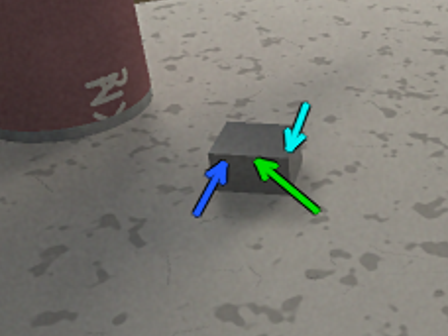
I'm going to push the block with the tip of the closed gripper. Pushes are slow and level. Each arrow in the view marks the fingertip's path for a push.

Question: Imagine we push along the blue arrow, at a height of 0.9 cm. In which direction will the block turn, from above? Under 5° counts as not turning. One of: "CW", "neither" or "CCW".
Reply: CW
